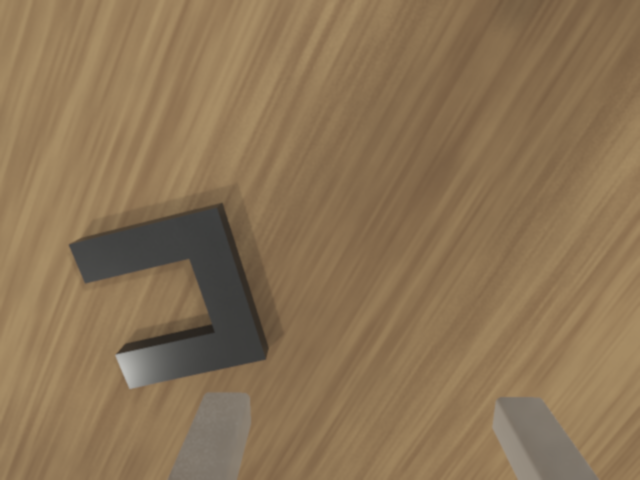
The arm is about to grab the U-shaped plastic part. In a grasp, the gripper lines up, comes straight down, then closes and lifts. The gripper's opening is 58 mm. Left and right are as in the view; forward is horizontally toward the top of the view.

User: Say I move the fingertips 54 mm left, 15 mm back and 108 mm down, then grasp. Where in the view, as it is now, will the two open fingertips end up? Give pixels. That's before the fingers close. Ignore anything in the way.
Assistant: [178, 289] and [299, 290]

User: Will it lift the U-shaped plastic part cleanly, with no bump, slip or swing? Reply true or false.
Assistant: true

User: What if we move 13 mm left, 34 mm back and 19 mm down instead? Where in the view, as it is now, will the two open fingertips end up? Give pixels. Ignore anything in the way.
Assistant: [225, 461] and [417, 465]

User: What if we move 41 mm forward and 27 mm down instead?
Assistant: [260, 217] and [476, 218]

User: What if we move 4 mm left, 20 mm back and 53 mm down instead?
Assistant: [266, 362] and [426, 364]

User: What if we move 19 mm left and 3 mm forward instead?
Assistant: [172, 396] and [414, 400]

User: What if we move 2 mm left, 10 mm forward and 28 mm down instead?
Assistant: [257, 318] and [456, 321]

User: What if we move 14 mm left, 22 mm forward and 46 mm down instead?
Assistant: [229, 260] and [409, 262]
